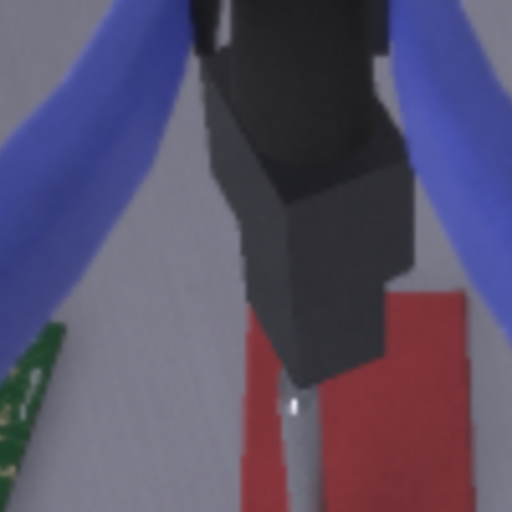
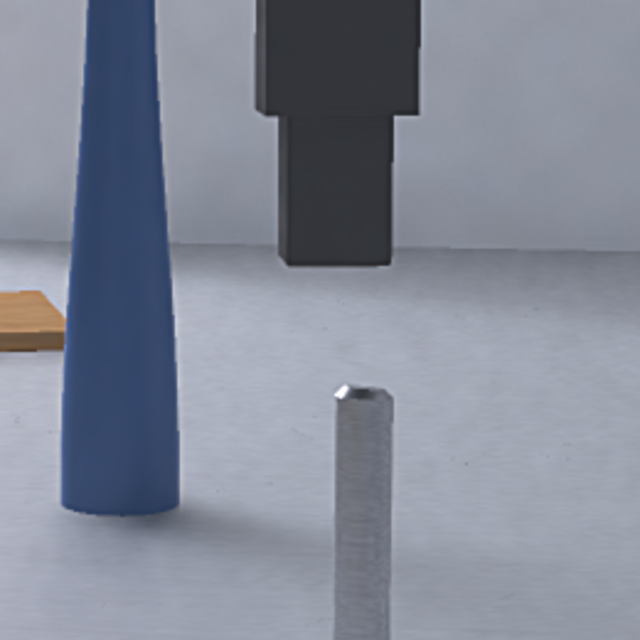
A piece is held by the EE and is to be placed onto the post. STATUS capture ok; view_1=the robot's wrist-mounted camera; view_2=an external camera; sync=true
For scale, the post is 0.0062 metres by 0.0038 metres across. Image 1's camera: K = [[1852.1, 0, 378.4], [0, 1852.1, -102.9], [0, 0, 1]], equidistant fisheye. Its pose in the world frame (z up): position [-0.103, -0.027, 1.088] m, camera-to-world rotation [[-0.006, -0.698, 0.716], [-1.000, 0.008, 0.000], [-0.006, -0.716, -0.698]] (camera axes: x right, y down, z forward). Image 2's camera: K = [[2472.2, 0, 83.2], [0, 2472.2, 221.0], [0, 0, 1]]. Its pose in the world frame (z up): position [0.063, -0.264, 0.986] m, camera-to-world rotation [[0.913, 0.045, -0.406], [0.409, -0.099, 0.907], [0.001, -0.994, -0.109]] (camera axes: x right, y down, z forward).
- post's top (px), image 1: [297, 378]
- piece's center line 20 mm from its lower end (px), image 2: [336, 68]
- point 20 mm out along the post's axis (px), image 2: [367, 196]
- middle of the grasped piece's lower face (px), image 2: [334, 261]
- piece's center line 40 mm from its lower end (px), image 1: [299, 11]
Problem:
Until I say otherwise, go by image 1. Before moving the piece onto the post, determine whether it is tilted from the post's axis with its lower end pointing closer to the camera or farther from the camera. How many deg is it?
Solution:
0 degrees
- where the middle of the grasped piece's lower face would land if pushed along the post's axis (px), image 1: [320, 404]
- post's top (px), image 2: [364, 387]
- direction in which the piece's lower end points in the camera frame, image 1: [0.00, 0.72, 0.70]
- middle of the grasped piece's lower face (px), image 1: [315, 326]
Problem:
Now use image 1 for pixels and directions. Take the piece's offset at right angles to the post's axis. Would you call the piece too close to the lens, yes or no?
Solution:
Yes
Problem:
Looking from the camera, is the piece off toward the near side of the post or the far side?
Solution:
Near side
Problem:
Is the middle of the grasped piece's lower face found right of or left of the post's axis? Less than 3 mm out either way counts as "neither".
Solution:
neither
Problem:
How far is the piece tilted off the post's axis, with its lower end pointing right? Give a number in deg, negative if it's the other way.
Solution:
0
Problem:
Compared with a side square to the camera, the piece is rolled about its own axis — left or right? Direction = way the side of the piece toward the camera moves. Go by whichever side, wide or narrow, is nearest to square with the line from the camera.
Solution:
right
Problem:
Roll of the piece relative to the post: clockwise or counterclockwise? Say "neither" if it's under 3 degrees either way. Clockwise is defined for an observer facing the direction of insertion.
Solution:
counterclockwise
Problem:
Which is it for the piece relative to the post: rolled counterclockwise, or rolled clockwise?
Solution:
counterclockwise
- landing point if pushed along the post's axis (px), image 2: [332, 388]
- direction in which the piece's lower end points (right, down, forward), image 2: [0.00, 0.99, 0.11]
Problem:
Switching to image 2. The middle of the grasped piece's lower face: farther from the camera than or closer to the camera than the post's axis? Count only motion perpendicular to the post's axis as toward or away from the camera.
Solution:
closer
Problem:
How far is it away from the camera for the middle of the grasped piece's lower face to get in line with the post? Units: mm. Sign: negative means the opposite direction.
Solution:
1.1
